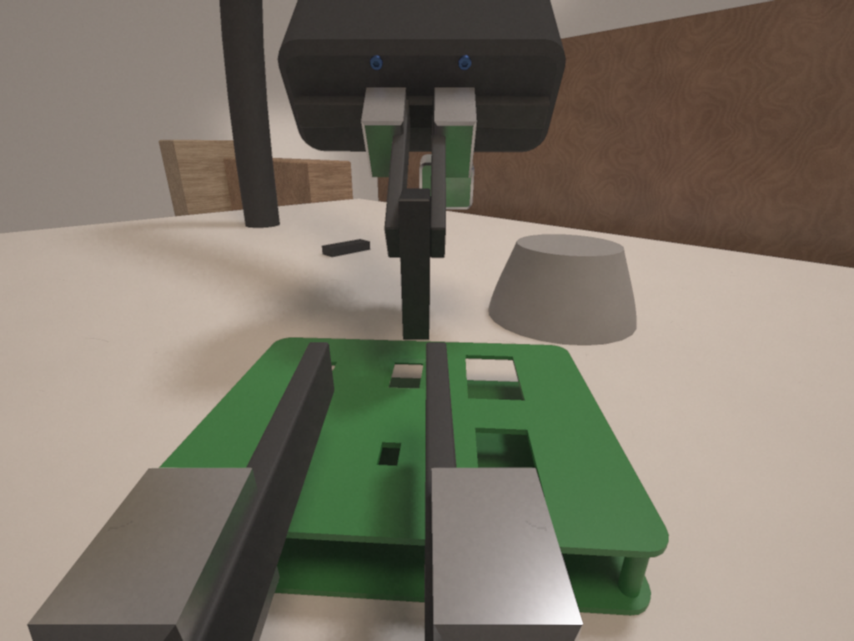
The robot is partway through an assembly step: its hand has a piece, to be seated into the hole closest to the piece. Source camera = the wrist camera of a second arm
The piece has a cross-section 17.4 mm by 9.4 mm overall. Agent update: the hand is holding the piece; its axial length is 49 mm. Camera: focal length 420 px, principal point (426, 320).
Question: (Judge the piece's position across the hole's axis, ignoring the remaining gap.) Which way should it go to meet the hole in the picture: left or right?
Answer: Left
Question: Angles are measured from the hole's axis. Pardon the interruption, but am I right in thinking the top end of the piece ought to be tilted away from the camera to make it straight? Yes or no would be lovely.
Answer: Yes
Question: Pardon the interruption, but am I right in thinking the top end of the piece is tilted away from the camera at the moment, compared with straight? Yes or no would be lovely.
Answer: No
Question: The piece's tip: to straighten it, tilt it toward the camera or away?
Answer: Toward, by 6°.
